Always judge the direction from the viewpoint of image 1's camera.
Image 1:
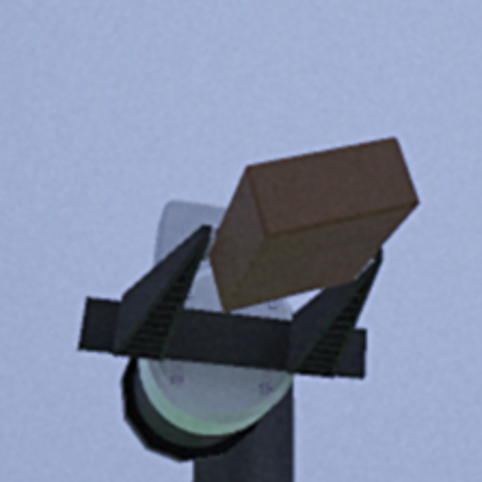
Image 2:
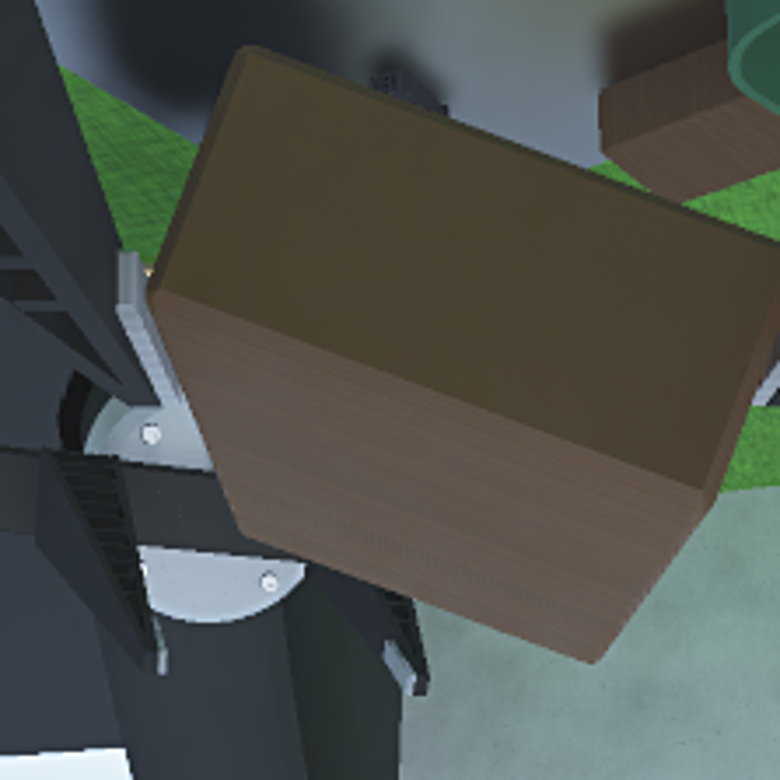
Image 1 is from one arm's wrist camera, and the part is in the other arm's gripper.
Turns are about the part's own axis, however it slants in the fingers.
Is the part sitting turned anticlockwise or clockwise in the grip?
Anticlockwise
